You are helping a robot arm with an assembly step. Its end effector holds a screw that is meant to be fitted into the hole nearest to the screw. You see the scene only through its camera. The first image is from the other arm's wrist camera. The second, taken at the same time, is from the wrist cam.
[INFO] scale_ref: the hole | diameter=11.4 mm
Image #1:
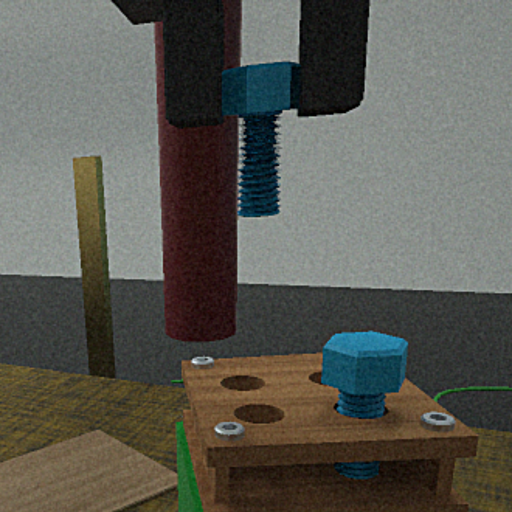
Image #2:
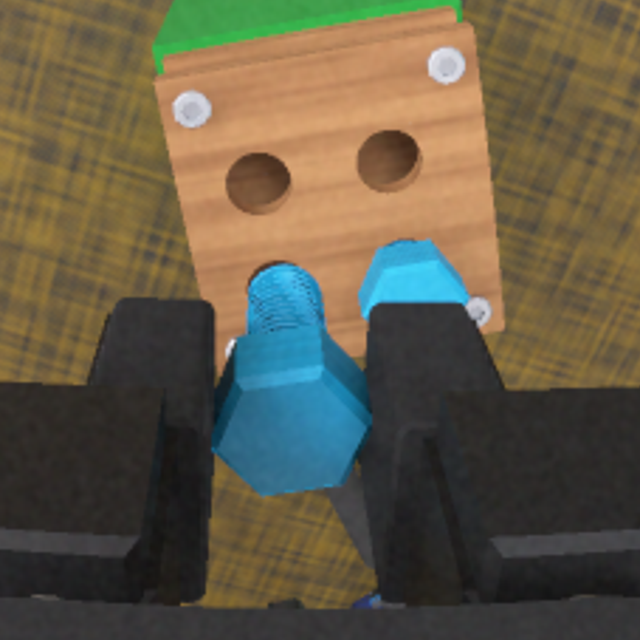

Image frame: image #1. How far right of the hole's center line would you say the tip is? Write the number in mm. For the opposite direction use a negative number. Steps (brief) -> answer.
Tip at (258, 214), hole at (242, 382)
Gap along the axis ≈ 42.7 mm
Pushed straight in, it lands at (255, 383)
Its miss has a component of 13.2 px right
Scale that way ≈ 4.0 px/mm
Offset = 13.2 / 4.0 = 3.3 mm
Final answer: 3.3
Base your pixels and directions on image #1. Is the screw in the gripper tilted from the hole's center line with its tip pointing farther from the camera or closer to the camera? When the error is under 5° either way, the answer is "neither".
neither
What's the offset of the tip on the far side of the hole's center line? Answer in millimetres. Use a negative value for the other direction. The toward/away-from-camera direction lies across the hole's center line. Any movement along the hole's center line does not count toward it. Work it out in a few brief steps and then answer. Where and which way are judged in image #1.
Image #1: tip at (258, 214), hole at (242, 382)
Image #2: tip at (284, 296), hole at (258, 184)
Let g be the gap along the axis, d the offset away from image #1's camera, and s the offset to the right in image #1
s ≈ 3.3 mm
In image #1 it looks 39.9 mm out along the axis: 0.94 g + 0.35 d = 39.9
In image #2 it looks 14.7 mm out along the axis: 0.34 g - 0.94 d + 0.02 s = 14.7
Solving: g = 42.5 mm, d = -0.2 mm
Final answer: -0.2
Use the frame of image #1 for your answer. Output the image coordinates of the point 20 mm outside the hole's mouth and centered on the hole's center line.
(243, 308)
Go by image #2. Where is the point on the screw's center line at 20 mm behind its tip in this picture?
(288, 379)
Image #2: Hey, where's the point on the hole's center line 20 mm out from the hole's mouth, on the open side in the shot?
(259, 229)
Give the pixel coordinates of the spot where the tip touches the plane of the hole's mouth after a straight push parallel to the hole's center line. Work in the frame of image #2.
(278, 184)
